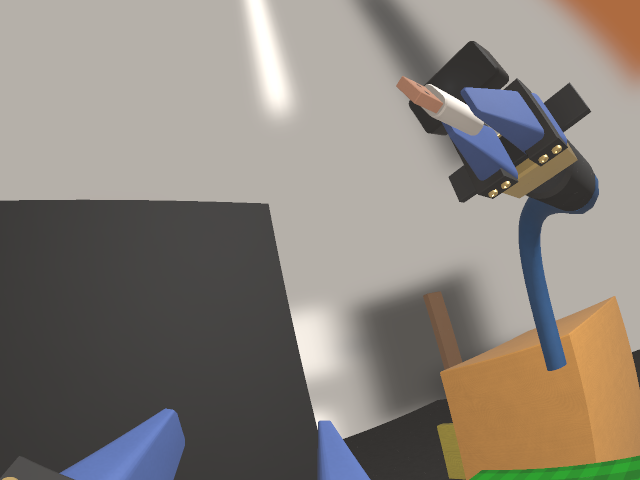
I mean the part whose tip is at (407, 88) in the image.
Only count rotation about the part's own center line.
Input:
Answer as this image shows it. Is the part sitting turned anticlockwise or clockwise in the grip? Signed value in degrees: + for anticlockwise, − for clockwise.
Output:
14

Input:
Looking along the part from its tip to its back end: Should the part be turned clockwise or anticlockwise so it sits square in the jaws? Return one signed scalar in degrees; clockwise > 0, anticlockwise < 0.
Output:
14

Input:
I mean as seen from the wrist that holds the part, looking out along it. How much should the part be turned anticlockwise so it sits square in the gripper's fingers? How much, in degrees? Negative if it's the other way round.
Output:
14

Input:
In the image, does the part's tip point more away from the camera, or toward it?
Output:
toward

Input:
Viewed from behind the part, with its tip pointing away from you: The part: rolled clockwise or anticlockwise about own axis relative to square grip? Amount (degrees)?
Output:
14° clockwise
